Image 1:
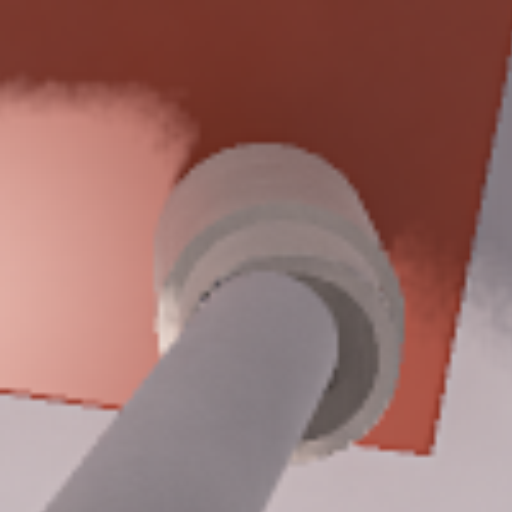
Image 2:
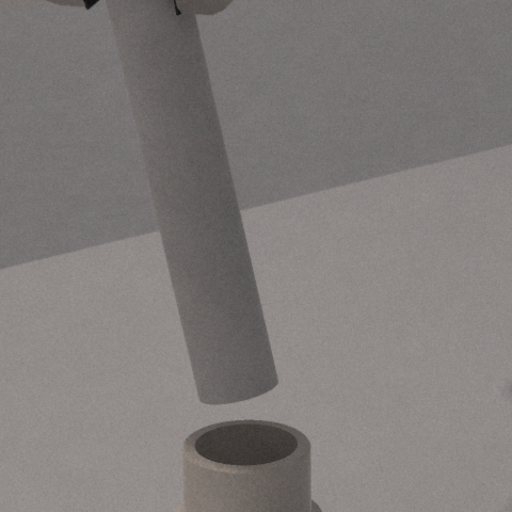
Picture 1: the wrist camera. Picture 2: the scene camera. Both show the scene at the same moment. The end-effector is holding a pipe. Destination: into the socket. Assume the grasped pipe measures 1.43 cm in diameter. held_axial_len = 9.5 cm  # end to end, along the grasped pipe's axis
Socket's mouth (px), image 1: (290, 359)
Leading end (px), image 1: (265, 342)
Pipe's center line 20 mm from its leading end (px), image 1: (228, 401)
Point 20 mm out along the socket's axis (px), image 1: (305, 419)
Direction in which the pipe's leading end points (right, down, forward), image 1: [0.23, -0.25, 0.94]
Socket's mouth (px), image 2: (246, 444)
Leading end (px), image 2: (238, 390)
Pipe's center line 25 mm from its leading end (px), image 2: (207, 253)
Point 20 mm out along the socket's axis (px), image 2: (244, 335)
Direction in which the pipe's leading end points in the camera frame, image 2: [0.21, 0.96, 0.16]
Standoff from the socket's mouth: 8.1 mm
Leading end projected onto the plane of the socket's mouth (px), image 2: (239, 433)
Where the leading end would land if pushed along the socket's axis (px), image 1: (260, 320)
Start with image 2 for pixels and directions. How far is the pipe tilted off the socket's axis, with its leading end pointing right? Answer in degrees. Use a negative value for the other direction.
+12
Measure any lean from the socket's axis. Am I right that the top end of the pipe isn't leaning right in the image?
Yes
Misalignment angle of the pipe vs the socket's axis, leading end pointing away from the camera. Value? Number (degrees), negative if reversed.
-6
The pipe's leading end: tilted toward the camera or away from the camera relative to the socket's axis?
Toward
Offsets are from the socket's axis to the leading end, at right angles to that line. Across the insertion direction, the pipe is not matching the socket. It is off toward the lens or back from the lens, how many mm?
Back from the lens, 5.0 mm.
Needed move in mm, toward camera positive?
5.0 mm
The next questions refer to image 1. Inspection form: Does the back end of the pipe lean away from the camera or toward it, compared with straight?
The back end leans 3° toward the camera.
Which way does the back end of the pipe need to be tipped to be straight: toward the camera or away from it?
The back end needs to be tipped away from the camera.
